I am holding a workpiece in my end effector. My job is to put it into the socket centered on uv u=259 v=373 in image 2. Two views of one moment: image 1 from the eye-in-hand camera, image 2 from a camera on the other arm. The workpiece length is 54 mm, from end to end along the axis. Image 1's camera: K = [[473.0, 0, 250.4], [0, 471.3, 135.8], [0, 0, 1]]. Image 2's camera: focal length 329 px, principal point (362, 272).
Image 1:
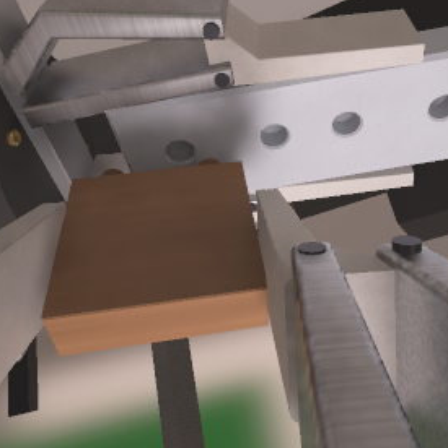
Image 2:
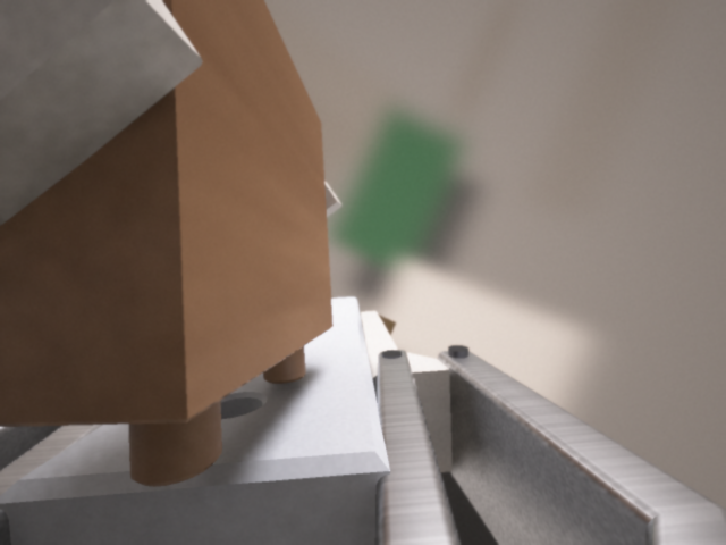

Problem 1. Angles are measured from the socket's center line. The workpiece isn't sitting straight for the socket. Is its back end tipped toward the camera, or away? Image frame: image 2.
Away
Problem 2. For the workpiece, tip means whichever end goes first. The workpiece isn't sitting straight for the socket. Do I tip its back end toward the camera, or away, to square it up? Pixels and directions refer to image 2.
Toward
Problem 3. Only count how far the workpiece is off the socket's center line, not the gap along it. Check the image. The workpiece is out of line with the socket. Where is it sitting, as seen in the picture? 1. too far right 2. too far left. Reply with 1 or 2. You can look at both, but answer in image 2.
2
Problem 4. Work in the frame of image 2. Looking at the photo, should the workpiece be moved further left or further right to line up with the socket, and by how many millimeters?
Further right, 2.0 mm
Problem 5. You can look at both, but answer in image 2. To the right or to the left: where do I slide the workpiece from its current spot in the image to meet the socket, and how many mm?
To the right, 2.0 mm
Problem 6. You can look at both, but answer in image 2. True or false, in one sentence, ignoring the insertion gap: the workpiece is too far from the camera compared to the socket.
False, it is not too far from the camera.
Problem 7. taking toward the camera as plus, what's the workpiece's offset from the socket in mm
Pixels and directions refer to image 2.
+22.6 mm
